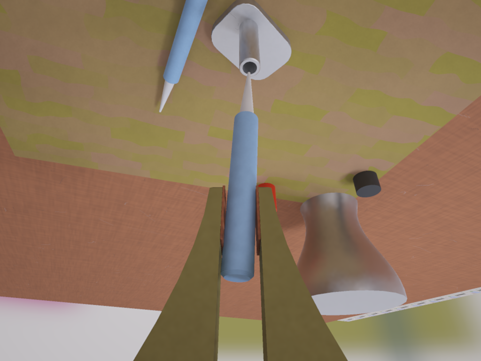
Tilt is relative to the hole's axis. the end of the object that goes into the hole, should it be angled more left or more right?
left

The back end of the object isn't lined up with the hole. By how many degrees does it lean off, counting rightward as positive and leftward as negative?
-3°
